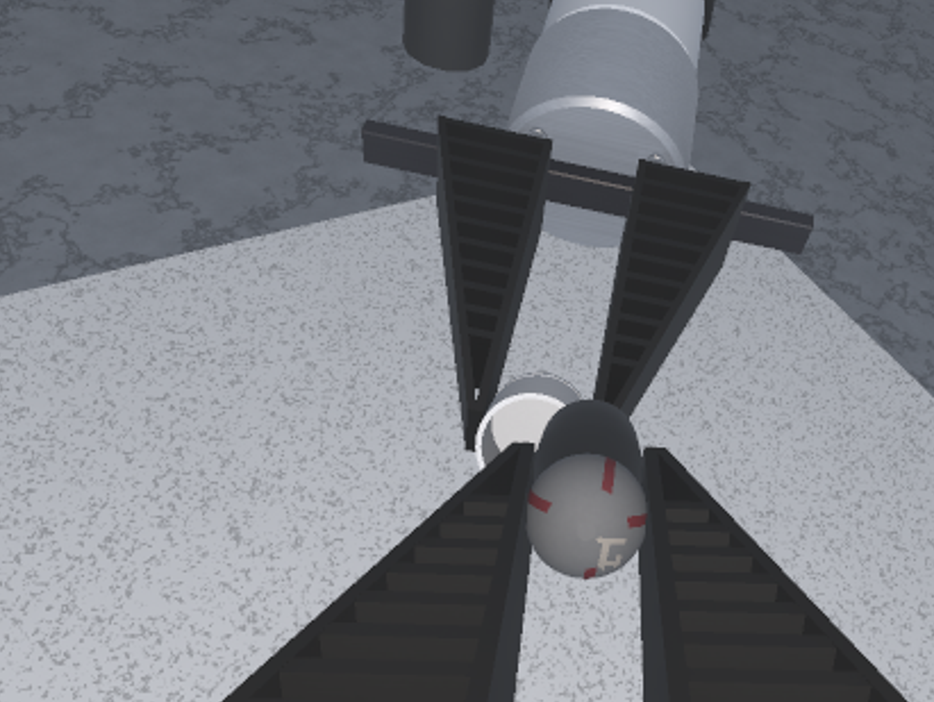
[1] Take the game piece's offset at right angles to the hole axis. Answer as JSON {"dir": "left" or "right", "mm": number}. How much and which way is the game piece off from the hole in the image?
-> {"dir": "right", "mm": 13}
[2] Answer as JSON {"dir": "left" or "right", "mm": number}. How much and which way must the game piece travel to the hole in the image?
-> {"dir": "left", "mm": 13}
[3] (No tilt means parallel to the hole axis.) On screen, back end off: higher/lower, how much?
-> Higher, 5°
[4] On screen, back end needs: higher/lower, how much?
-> Lower, 5°
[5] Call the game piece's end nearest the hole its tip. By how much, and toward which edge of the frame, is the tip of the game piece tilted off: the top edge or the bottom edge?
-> 5° toward the bottom edge
